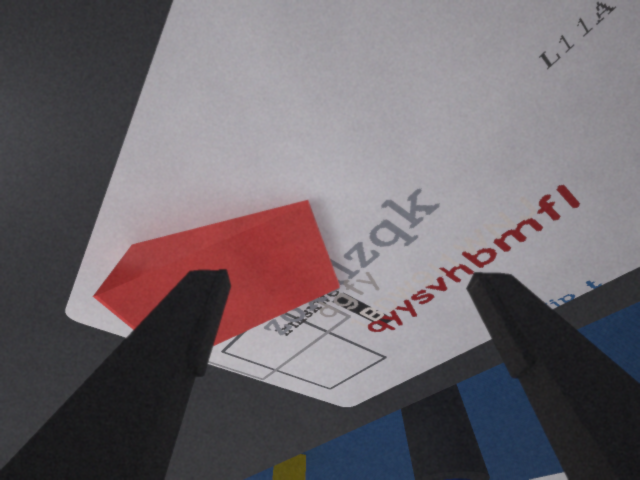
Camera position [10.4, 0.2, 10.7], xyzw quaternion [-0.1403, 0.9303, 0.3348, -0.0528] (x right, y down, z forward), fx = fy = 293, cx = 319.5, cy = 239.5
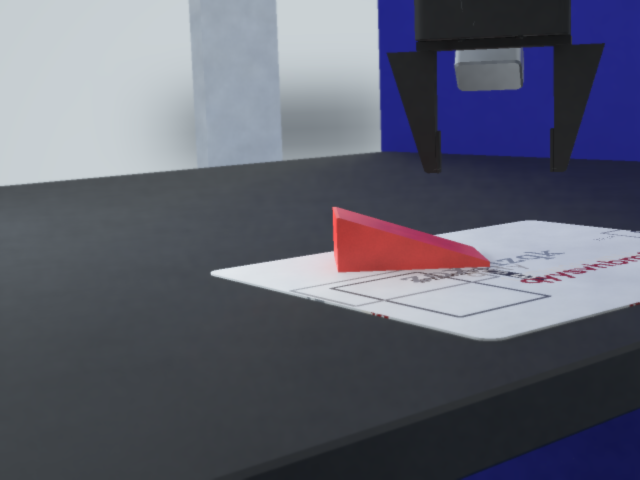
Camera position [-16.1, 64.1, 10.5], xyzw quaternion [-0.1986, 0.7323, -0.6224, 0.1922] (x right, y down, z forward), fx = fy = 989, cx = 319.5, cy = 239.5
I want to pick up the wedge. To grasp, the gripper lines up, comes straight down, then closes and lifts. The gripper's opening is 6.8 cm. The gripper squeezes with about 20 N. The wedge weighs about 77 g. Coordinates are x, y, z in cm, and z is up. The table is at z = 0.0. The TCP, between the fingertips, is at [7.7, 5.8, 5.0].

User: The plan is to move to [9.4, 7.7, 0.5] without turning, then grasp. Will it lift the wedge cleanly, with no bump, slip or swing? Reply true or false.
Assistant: false

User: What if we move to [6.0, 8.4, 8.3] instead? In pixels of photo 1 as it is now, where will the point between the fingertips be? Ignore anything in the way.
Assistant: [386, 452]

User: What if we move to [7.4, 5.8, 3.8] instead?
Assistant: [355, 252]
